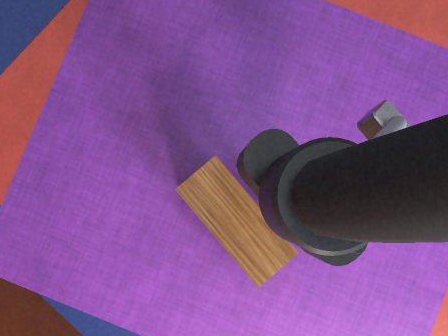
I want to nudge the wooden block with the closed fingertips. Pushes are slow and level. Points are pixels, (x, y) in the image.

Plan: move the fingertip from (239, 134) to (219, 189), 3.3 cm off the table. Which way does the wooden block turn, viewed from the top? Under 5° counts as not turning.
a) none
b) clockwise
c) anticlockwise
c
